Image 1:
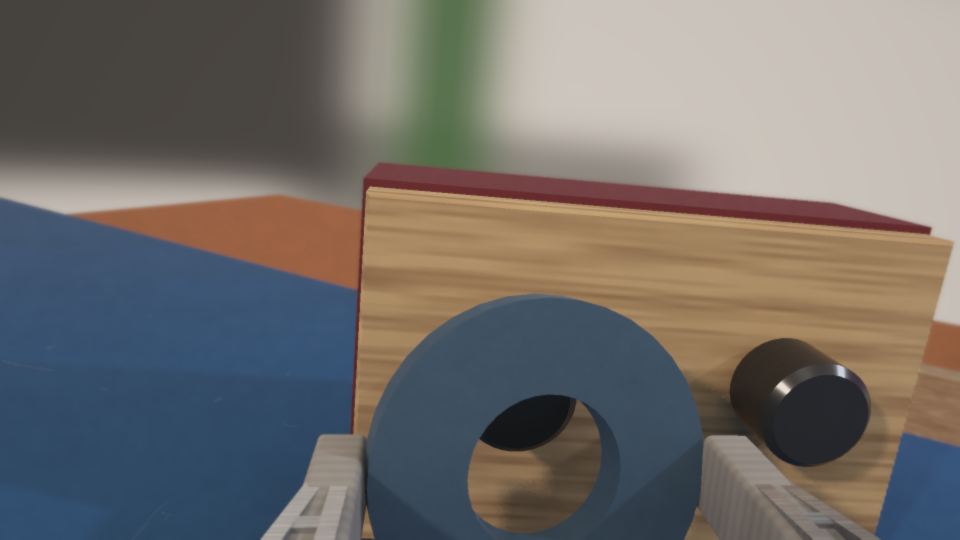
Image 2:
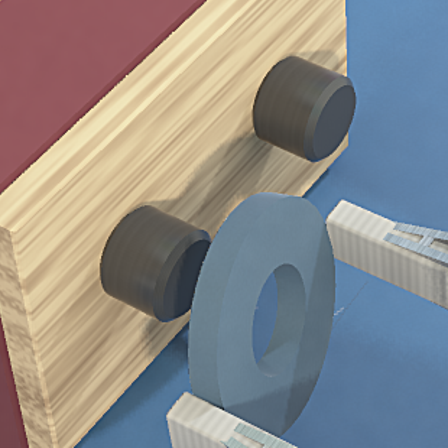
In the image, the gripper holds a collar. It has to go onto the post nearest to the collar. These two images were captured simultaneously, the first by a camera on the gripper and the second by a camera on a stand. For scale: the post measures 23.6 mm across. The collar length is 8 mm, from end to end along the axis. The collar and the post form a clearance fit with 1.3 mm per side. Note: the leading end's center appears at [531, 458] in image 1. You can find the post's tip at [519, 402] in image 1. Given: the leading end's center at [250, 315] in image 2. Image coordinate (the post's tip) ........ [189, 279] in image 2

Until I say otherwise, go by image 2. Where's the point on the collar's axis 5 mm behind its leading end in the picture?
[270, 318]

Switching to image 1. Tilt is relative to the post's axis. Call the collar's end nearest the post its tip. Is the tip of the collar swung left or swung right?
It's swung left.

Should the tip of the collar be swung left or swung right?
It should be swung right.

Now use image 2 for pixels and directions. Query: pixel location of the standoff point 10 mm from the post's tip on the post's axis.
[223, 296]

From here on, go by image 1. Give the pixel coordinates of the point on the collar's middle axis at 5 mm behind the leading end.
[541, 468]

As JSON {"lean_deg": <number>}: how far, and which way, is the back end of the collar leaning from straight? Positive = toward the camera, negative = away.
{"lean_deg": 7.9}

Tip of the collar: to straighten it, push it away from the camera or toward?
Toward

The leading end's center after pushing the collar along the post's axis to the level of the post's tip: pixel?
[519, 412]

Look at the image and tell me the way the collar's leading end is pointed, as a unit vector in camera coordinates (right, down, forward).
[-0.24, -0.05, 0.97]

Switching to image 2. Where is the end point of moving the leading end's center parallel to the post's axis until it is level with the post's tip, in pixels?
[190, 285]

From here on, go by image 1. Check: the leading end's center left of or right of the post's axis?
left

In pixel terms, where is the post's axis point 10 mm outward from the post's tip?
[526, 426]

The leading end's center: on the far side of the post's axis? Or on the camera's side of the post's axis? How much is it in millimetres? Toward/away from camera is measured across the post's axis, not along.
2 mm to the far side

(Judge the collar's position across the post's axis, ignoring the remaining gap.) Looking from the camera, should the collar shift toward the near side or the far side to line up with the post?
Near side

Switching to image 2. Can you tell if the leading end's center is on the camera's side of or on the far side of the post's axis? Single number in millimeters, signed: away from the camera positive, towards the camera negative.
2

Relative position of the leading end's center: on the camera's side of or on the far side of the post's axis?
far side
